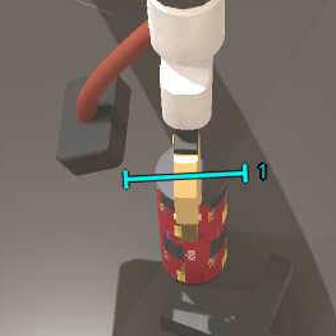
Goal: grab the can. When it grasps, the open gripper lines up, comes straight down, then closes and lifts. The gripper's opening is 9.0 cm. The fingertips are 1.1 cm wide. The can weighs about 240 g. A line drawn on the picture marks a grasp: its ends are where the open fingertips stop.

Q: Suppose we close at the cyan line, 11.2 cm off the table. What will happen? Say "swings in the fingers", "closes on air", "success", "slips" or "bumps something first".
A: success
